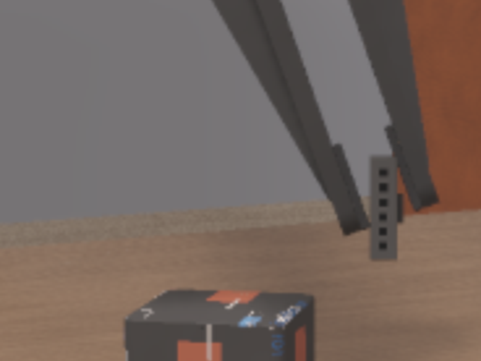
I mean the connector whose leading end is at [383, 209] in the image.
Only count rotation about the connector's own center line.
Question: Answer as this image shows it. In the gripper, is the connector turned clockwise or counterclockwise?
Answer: Clockwise
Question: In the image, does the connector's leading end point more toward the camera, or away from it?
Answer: Toward
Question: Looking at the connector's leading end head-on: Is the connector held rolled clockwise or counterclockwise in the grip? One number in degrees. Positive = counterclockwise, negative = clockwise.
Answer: -20
